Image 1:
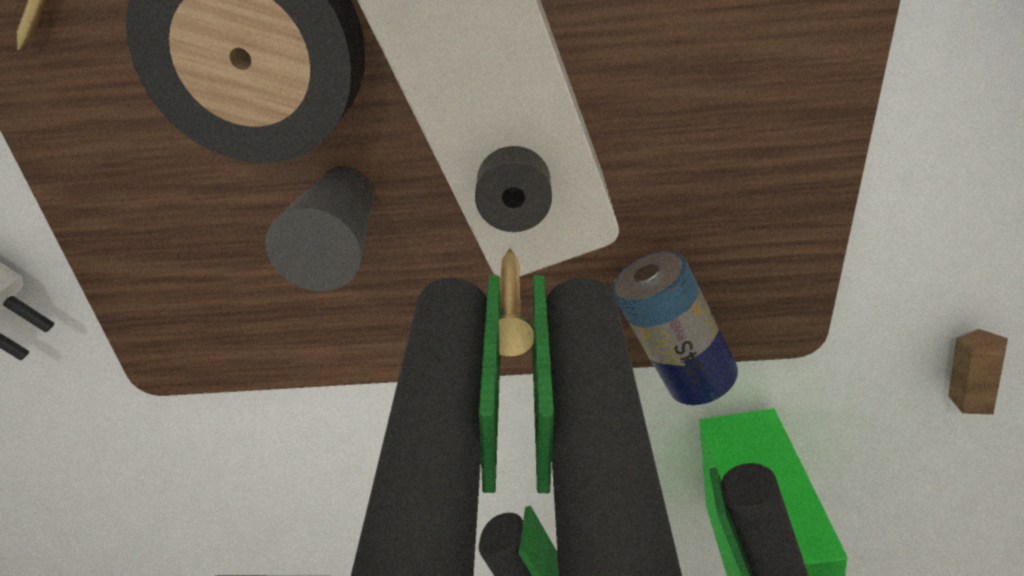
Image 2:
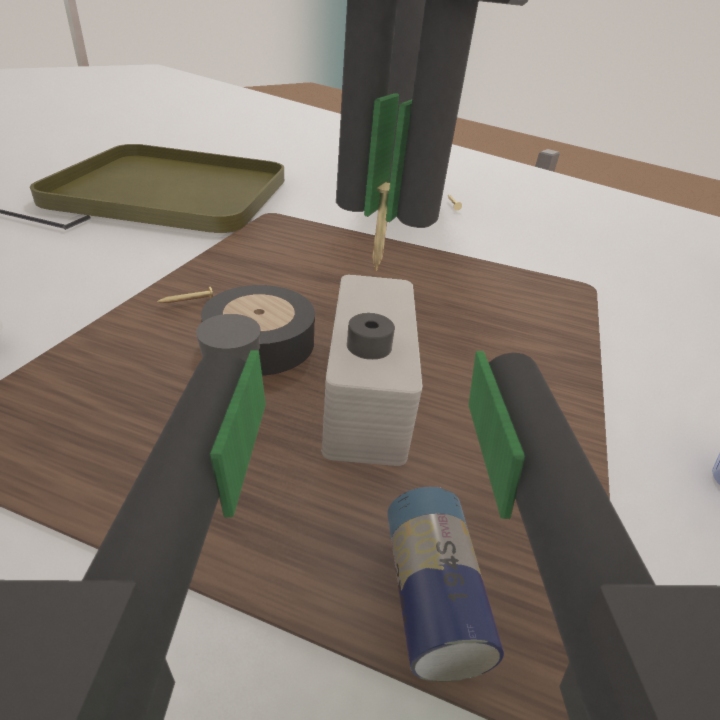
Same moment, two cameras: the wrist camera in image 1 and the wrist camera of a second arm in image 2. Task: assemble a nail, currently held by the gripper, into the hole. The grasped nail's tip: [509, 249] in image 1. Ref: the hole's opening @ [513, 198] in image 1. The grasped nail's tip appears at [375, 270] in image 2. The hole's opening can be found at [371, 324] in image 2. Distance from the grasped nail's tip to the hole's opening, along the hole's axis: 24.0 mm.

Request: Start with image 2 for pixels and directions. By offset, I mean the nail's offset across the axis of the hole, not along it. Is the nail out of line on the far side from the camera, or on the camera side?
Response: On the camera side, 0.7 mm.
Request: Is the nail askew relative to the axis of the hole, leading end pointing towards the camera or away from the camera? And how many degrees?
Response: 0 degrees
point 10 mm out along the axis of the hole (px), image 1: [513, 216]
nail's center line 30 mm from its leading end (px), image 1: [510, 333]
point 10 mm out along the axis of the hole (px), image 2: [374, 302]
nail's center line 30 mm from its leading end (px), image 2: [386, 190]
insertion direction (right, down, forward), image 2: [-0.09, 0.80, 0.60]
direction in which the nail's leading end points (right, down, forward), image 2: [-0.10, 0.79, 0.60]
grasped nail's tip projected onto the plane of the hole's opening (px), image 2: [369, 325]
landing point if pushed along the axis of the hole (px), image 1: [510, 202]
